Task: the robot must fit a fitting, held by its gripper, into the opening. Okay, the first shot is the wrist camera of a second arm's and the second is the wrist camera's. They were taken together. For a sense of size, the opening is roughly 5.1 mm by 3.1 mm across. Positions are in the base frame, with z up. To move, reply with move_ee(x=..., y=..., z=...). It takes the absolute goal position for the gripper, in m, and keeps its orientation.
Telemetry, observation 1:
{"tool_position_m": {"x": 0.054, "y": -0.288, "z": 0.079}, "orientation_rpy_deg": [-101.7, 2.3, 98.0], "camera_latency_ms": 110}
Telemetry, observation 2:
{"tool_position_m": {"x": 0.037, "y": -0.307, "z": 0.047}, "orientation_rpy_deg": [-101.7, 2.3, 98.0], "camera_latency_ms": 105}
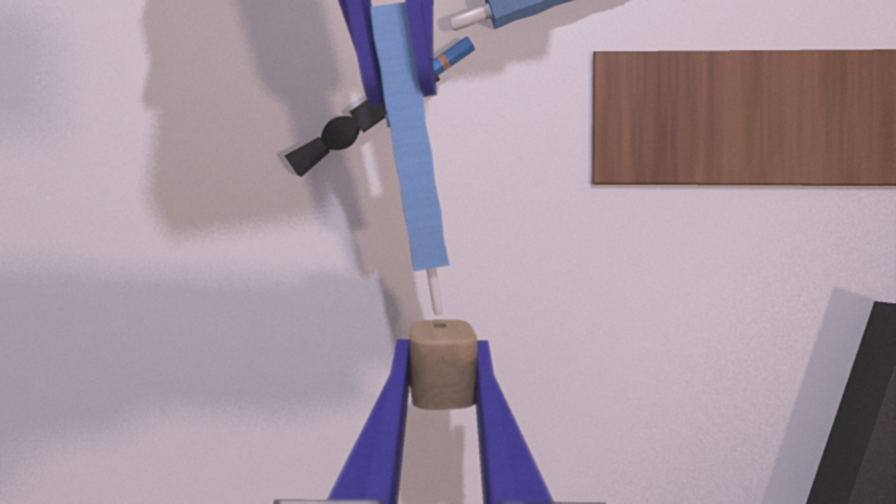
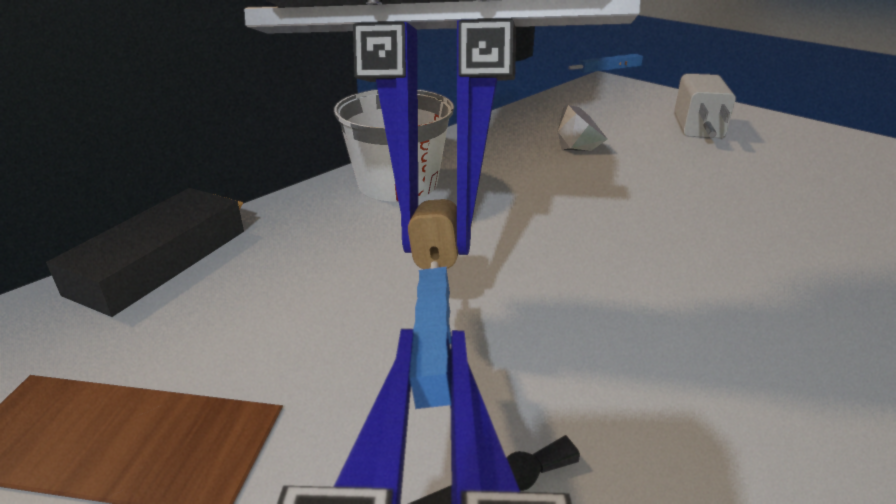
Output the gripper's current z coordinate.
0.047
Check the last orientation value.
[-101.7, 2.3, 98.0]
